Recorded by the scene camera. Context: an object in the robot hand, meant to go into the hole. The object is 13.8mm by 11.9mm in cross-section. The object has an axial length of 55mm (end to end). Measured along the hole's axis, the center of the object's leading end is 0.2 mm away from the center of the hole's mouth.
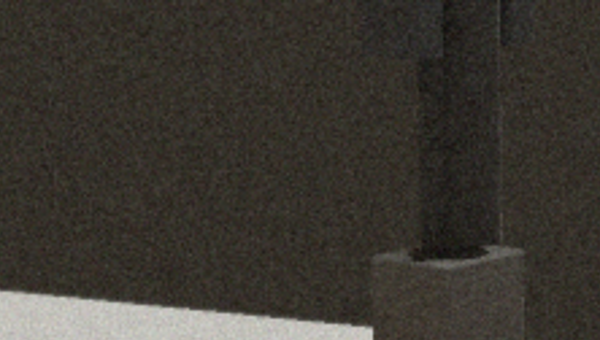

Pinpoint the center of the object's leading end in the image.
(463, 240)

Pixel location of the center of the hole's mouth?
(447, 252)

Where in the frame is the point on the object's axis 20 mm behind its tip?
(461, 108)

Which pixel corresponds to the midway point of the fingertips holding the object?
(449, 47)

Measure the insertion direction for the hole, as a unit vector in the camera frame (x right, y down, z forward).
[0.01, 0.96, 0.29]

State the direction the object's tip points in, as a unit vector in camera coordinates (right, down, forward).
[0.00, 0.96, 0.29]

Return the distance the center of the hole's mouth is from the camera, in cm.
50.5 cm

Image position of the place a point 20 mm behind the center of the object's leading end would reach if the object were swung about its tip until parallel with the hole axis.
(460, 108)

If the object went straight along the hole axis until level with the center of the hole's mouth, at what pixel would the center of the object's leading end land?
(463, 241)

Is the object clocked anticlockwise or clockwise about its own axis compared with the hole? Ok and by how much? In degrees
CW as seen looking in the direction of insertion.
anticlockwise, 1°

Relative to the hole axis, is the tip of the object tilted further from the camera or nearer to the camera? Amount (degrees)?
0°

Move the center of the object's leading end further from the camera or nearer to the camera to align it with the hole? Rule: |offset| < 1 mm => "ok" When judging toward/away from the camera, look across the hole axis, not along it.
nearer

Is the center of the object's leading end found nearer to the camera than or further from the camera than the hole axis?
further

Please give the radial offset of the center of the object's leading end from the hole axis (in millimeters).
9.4 mm
